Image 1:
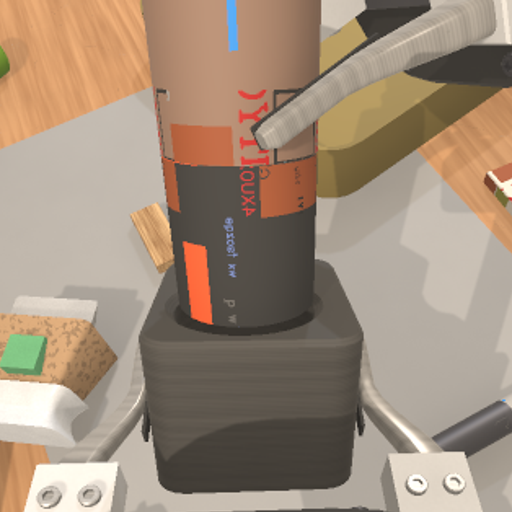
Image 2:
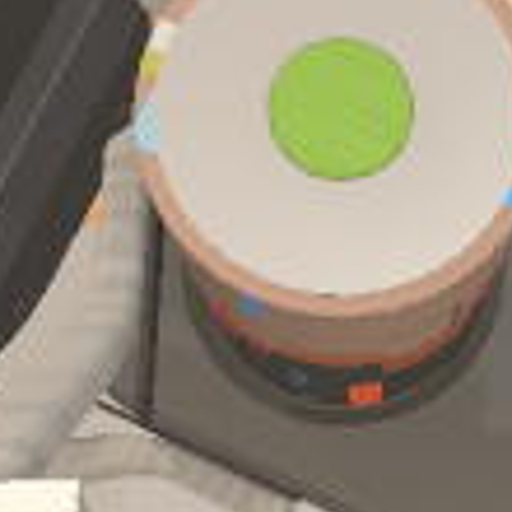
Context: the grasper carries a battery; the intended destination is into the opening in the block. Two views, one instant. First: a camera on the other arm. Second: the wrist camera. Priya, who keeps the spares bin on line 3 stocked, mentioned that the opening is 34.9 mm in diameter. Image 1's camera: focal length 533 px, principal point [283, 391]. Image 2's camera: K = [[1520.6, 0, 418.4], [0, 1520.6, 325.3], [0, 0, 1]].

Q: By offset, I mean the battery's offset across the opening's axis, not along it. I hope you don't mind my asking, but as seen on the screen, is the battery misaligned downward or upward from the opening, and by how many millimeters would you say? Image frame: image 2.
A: Downward, 0.8 mm
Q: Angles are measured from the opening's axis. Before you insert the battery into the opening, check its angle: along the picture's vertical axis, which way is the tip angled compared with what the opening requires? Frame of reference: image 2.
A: Down
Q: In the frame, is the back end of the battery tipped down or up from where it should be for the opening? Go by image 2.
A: up
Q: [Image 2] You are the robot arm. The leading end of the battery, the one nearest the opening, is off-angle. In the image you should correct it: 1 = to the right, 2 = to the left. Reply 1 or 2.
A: 2
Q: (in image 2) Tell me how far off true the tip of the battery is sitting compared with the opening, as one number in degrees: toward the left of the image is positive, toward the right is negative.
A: -2°
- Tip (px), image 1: [247, 298]
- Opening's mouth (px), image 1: [244, 303]
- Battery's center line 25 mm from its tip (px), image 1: [241, 193]
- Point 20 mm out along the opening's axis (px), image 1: [242, 220]
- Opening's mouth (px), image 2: [344, 263]
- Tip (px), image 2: [345, 268]
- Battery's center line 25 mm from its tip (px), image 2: [344, 218]
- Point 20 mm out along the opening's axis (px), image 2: [350, 232]
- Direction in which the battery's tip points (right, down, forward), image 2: [-0.04, 0.17, 0.98]
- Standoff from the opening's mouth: 1.0 mm
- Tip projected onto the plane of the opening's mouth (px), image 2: [345, 270]
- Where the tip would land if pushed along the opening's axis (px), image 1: [247, 302]
